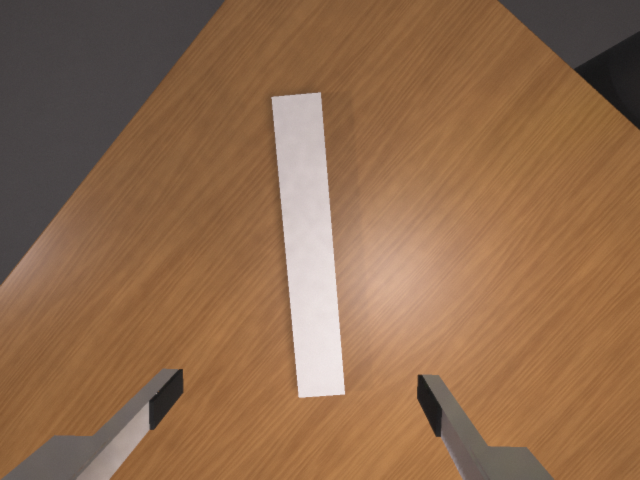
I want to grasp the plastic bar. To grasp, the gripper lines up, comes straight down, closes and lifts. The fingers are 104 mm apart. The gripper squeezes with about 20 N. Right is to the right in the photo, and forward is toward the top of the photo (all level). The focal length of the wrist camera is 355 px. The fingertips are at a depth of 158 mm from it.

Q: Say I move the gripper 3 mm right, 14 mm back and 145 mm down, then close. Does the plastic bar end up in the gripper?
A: Yes.

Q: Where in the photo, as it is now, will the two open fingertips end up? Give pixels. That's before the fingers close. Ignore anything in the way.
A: (255, 316) and (376, 318)

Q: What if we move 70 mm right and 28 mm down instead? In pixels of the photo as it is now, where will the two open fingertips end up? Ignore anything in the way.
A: (337, 356) and (538, 360)

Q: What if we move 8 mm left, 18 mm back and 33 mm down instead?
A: (193, 383) and (385, 388)

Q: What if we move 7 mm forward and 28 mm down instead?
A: (204, 341) and (403, 346)
